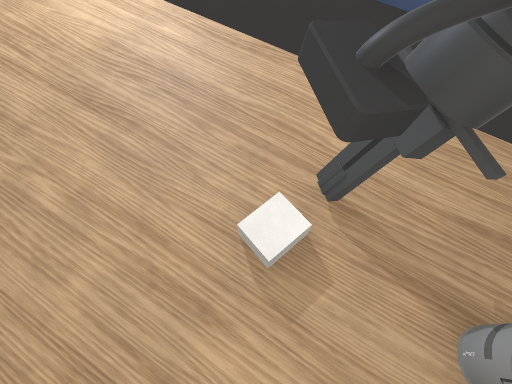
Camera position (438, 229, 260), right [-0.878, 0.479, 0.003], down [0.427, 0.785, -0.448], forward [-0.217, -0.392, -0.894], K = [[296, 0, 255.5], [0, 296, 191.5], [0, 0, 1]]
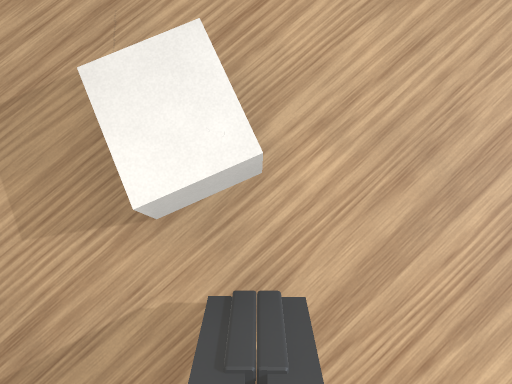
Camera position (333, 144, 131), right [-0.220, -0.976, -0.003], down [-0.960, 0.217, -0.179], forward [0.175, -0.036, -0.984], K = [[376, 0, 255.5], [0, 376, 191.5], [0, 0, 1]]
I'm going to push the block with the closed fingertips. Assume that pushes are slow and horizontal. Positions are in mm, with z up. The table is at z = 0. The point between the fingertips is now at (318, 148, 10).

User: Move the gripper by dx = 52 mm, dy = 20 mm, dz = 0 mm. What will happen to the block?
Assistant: It slides, and turns clockwise by about 30° (seen from above).

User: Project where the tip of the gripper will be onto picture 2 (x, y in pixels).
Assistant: (163, 165)

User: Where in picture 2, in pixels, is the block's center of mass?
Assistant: (176, 124)

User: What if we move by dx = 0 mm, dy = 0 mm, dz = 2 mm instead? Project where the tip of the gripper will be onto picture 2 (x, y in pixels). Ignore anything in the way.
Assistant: (256, 313)

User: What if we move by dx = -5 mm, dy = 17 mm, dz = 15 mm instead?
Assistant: (198, 353)
